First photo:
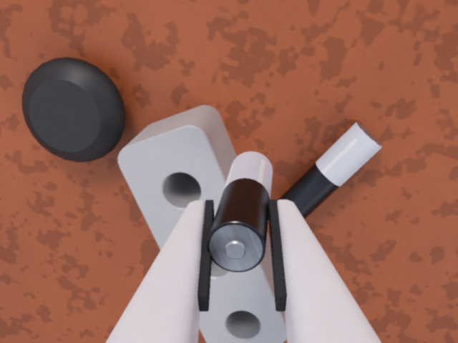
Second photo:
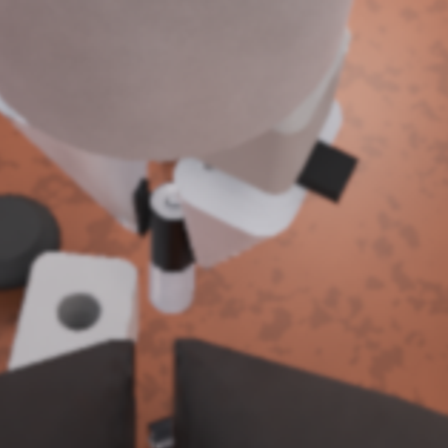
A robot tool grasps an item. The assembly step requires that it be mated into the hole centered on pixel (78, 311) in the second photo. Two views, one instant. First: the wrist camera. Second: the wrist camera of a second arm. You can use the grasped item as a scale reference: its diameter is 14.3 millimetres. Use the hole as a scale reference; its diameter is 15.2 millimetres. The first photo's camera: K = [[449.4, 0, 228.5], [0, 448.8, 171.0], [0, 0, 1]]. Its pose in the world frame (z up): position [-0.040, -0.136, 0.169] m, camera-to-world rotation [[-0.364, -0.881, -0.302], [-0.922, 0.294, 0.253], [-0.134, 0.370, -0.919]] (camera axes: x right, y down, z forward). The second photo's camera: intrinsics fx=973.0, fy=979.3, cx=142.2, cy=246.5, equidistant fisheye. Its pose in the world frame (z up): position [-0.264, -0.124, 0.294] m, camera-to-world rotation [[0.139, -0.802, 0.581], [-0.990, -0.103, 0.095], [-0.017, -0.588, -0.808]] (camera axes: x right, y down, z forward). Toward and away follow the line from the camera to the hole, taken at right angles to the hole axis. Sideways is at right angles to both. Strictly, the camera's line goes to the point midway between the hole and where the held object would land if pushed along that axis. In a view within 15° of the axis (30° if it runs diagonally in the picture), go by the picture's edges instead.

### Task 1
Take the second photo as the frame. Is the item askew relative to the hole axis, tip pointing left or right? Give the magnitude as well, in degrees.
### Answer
0 deg

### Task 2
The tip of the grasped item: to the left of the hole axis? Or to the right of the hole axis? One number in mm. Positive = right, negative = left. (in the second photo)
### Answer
31.3

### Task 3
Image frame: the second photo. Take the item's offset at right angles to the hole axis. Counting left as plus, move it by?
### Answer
31.3 mm

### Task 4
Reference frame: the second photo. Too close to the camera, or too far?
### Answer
Too close.

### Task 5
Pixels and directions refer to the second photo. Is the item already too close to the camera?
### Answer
Yes
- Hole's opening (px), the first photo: [181, 191]
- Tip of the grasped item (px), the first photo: [251, 170]
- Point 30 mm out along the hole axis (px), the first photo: [159, 229]
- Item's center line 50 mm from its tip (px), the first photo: [235, 248]
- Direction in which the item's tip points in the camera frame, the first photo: [0.12, -0.38, 0.92]
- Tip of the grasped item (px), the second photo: [171, 295]
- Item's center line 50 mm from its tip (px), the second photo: [173, 200]
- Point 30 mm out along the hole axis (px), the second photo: [71, 259]
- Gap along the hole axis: 11.2 mm
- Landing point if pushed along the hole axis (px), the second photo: [171, 313]
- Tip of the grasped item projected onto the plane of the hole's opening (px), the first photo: [254, 159]
